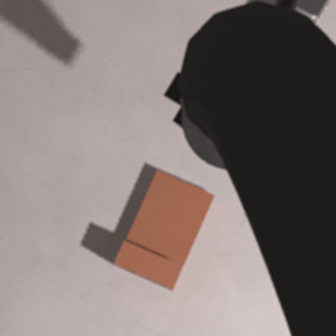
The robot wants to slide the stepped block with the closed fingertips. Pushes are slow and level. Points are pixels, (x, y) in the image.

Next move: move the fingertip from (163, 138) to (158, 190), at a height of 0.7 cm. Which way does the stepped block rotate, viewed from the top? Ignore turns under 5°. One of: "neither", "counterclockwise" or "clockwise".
neither
